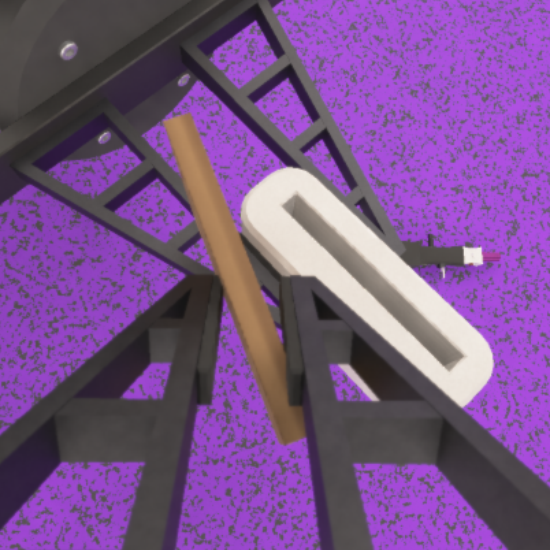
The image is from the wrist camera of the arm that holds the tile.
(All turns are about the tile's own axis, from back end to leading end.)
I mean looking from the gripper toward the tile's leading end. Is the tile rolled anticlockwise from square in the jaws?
Yes
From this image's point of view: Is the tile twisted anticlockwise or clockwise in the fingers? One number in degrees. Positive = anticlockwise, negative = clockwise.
+21
